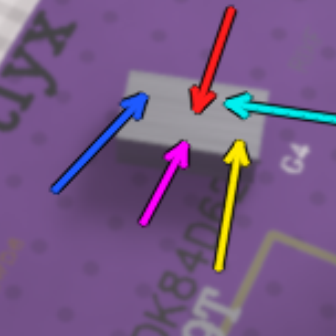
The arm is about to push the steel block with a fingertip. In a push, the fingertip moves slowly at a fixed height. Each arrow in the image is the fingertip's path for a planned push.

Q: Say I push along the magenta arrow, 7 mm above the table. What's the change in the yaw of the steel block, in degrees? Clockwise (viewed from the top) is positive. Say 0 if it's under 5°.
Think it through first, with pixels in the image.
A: The push goes from (143, 222) to (184, 145).
In the image, it goes mostly up.
The center of mass is at (191, 127).
The push's line passes through the center of mass.
Pushing up, through the center of mass, slides it with almost no turn.
Answer: 0
